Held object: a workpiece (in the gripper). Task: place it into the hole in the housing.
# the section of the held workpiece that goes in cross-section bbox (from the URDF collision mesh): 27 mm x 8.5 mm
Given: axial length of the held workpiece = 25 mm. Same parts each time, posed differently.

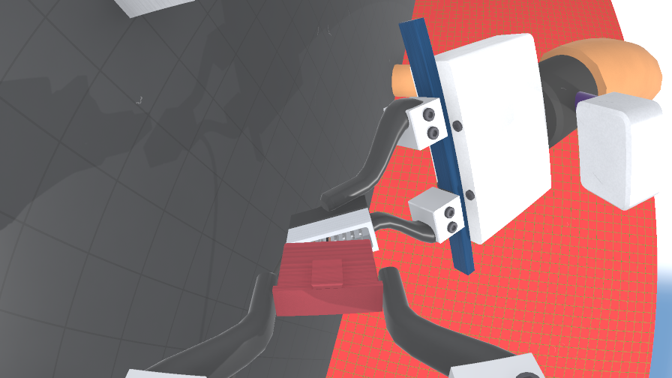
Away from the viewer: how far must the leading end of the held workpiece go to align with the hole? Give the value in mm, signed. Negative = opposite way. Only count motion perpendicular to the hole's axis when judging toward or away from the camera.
5
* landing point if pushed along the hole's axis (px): x=327, y=234

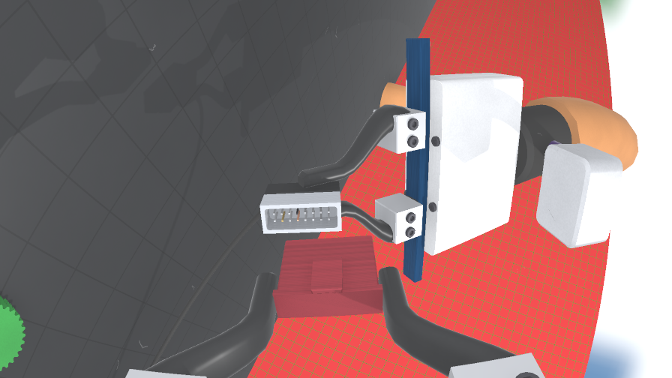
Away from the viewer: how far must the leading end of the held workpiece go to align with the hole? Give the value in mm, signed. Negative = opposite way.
3
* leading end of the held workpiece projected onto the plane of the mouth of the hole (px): x=328, y=212

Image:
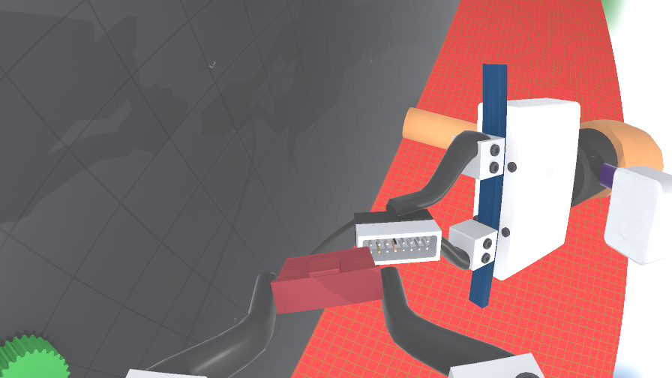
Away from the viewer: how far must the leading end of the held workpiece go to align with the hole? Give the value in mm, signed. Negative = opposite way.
7
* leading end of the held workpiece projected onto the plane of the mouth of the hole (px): x=328, y=244

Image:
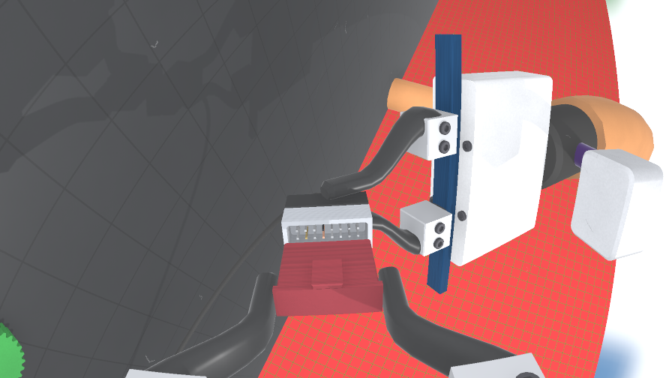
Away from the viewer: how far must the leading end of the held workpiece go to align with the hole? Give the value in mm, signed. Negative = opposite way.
0
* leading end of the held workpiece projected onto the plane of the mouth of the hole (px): x=327, y=235

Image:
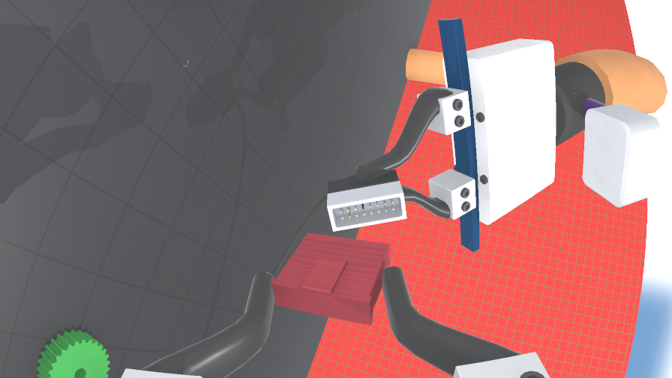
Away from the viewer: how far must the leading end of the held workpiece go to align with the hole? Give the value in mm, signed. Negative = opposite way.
8
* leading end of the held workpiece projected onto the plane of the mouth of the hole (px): x=345, y=197

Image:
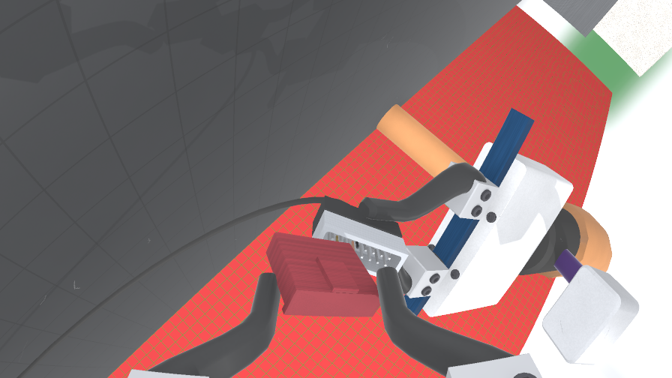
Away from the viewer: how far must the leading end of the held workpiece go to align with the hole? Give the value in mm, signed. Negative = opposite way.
7
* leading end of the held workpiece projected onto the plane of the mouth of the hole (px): x=310, y=239

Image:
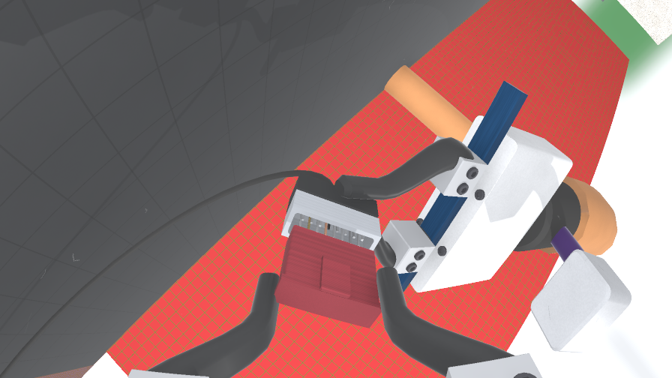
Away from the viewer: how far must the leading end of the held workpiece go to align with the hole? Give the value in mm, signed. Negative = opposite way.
0
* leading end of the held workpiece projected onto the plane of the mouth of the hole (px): x=331, y=236

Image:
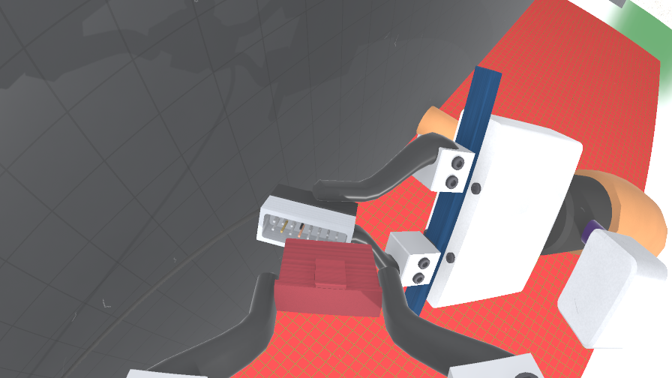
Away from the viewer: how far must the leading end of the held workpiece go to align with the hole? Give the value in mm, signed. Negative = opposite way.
-1
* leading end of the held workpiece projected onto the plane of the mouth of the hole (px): x=329, y=247
